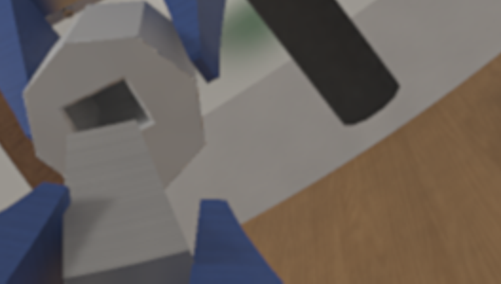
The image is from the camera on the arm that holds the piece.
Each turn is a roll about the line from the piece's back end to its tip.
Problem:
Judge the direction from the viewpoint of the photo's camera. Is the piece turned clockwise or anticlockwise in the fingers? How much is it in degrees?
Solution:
Anticlockwise, 15 deg
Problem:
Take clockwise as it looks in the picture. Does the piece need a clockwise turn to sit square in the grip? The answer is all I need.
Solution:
Yes
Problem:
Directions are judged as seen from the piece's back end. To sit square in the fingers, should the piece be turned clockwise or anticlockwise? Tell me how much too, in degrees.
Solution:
Clockwise, 15 deg
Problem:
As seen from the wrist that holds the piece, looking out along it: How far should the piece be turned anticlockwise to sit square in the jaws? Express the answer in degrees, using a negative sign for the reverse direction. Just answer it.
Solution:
-15
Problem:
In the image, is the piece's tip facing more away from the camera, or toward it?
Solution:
Away
